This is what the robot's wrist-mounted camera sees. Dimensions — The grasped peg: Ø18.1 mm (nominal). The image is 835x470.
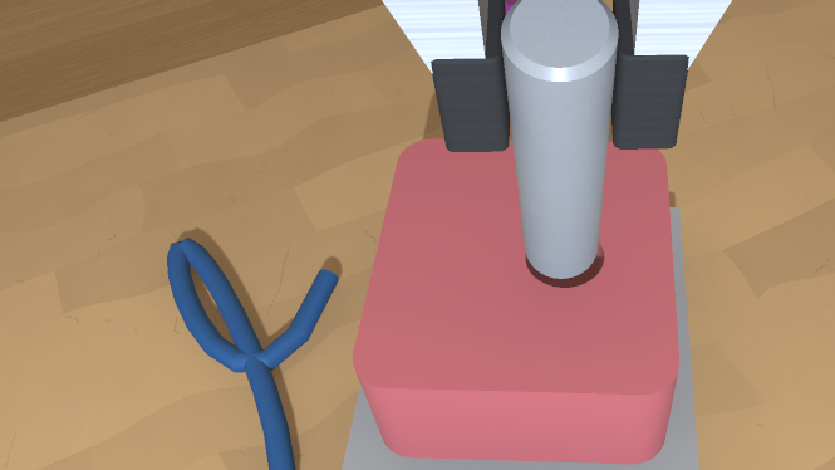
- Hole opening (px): (564, 256)
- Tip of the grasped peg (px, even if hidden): (561, 247)
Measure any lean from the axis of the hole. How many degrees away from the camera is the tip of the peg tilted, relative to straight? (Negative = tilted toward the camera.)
16.6°
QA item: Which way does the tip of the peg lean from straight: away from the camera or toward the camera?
The tip leans 16.6° away from the camera.
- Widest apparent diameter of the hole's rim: 79 px
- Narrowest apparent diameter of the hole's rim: 60 px
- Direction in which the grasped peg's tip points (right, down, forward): [0.01, 0.36, 0.93]
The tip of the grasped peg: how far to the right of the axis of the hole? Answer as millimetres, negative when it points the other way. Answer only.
-0.8
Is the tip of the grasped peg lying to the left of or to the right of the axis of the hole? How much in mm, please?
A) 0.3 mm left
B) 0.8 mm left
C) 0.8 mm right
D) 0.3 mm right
B
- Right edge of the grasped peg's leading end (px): (591, 246)
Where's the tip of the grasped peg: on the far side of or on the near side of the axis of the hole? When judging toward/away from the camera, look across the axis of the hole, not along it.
Near side
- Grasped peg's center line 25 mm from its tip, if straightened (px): (560, 174)
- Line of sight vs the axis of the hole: 39.7°
